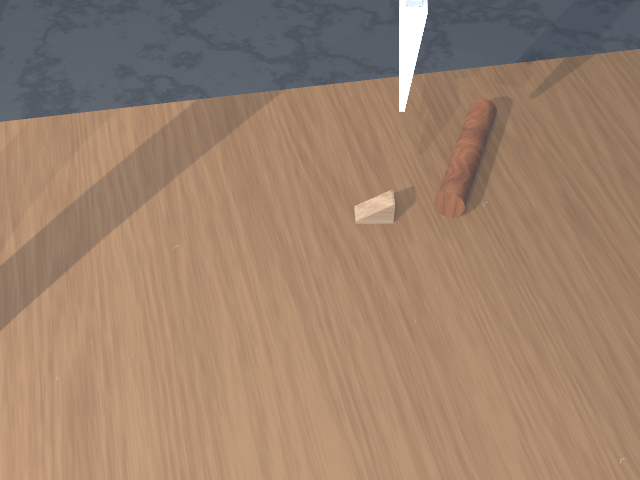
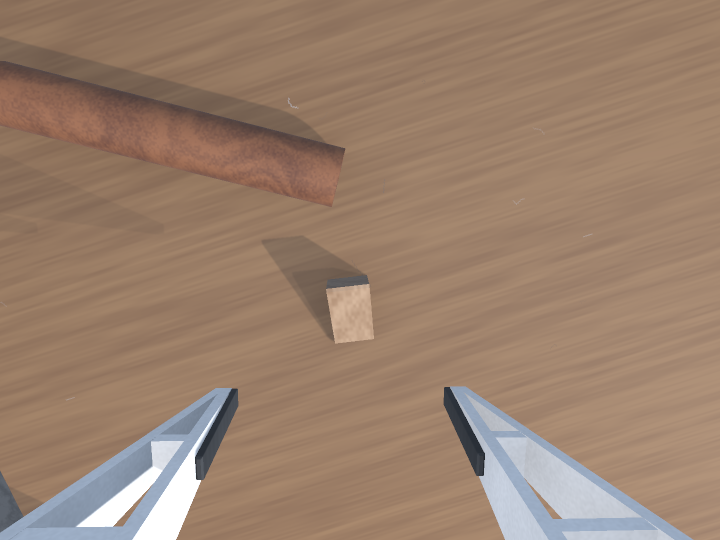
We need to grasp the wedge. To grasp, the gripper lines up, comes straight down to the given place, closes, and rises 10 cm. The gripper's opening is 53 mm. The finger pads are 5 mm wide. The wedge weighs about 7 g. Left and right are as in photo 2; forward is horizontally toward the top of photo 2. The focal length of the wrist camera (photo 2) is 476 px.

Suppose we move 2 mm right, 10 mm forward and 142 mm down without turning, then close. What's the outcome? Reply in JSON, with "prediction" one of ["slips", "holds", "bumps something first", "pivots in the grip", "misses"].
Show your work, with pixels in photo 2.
Open fingertips: (296, 265) and (393, 266)
Their height above the table: 5 mm
Way in: clear.
Between the pads: nothing. They close 4 mm to the side of it.
Answer: {"prediction": "misses"}

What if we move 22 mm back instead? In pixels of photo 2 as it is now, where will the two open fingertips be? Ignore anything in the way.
(242, 475) and (440, 472)

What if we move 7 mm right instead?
(265, 396) and (469, 394)

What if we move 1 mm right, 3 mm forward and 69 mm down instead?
(278, 313) and (411, 313)

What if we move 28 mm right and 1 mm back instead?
(347, 398) and (549, 396)

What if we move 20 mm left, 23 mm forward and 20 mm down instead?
(181, 293) and (365, 293)

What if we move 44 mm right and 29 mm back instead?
(406, 495) and (598, 492)

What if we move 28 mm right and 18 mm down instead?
(347, 367) and (524, 367)
